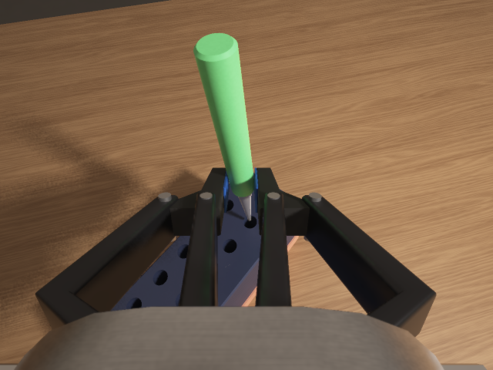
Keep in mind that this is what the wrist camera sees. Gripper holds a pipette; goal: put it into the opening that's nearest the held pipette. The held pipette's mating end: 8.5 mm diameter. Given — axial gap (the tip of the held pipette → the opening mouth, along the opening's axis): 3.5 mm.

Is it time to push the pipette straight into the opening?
Yes. It's lined up and straight, so slide it straight in.
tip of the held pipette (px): [249, 219]
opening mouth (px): [250, 221]
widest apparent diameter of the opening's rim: 14 px
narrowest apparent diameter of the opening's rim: 13 px
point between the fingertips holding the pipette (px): [241, 178]
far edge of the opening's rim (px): [248, 215]
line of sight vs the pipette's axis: 23.7°
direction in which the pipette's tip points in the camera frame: [0.09, 0.51, 0.86]
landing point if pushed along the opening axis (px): [249, 221]
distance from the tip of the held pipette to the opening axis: 0.1 mm
